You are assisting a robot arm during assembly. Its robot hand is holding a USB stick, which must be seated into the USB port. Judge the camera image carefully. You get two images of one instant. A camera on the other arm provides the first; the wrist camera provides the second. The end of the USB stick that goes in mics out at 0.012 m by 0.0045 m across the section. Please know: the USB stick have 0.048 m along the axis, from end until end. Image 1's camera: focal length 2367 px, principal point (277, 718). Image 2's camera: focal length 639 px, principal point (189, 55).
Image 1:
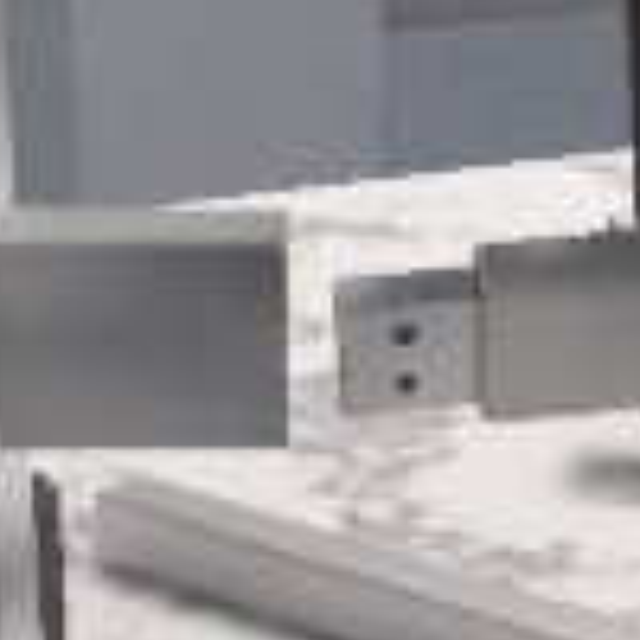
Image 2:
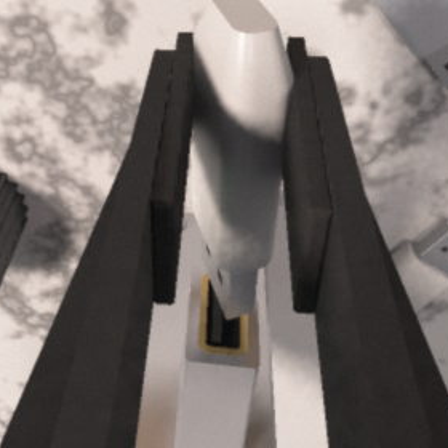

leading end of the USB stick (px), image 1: (336, 349)
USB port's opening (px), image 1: (287, 329)
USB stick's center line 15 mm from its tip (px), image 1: (512, 332)
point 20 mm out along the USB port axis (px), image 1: (523, 328)
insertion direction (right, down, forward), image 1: [-1.00, 0.00, 0.03]
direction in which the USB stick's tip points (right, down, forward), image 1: [-1.00, 0.09, 0.00]
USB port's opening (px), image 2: (223, 311)
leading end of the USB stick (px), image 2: (226, 283)
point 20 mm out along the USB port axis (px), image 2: (238, 214)
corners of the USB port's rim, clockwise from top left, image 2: (208, 278), (240, 281), (240, 350), (204, 346)
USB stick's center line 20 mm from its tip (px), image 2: (232, 189)
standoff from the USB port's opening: 4 mm
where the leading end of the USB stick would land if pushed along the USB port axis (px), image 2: (223, 302)
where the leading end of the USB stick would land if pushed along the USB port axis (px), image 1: (287, 349)
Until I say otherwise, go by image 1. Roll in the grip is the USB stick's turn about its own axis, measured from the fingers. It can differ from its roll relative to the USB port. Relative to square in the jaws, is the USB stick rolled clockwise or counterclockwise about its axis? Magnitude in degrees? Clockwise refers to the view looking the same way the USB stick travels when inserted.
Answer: 21° counterclockwise
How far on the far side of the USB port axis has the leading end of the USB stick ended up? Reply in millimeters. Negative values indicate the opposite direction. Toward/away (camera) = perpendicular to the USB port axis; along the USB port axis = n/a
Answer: +1
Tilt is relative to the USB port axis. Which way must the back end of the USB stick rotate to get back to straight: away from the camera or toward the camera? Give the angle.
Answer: Toward the camera, 2°
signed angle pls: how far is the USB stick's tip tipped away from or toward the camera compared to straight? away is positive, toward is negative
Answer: -2°
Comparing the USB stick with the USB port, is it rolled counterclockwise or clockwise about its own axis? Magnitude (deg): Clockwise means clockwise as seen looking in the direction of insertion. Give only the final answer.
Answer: 21° counterclockwise
